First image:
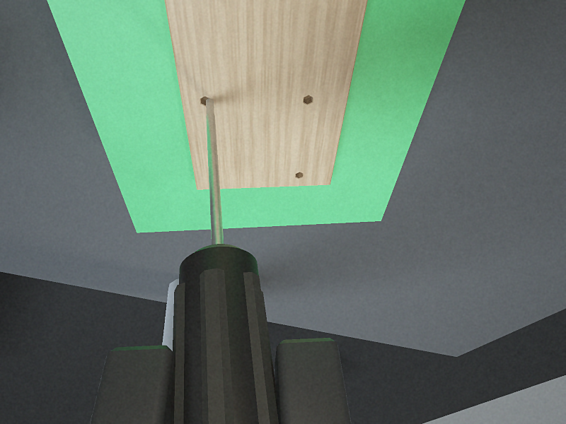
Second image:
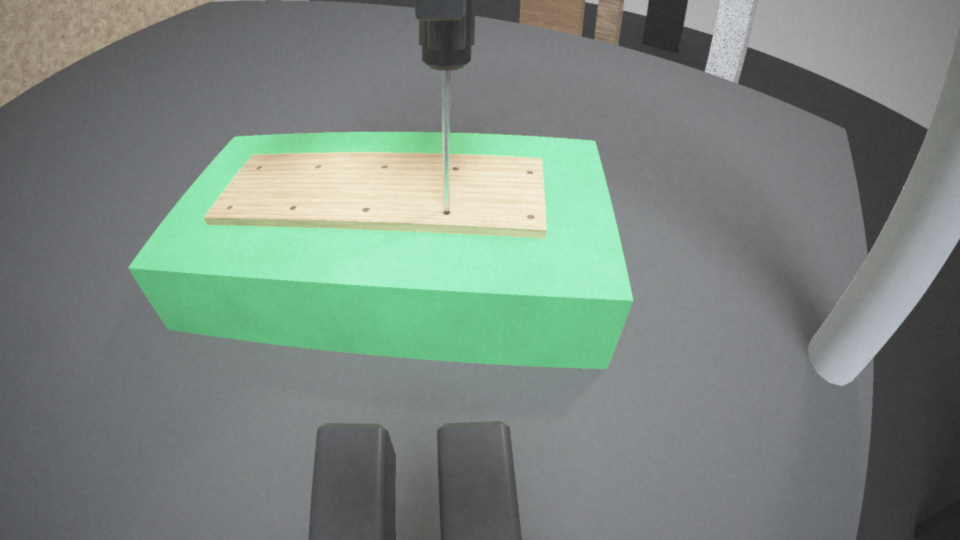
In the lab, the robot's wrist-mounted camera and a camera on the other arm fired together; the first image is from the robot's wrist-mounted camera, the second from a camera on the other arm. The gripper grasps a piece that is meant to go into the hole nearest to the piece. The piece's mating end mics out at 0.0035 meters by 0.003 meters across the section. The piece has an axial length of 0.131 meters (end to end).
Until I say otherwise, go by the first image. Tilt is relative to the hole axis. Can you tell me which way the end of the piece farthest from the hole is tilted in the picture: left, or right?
Right
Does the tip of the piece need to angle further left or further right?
Further right
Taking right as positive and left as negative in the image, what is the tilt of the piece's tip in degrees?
-3°
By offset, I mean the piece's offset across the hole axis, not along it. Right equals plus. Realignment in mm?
-2 mm
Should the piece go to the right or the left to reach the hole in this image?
The left
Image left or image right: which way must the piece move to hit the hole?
Image left
